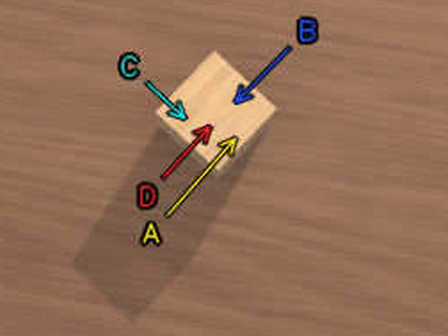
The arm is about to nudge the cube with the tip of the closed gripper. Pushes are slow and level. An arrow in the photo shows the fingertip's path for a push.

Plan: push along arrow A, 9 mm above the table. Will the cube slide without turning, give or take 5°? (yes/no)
no
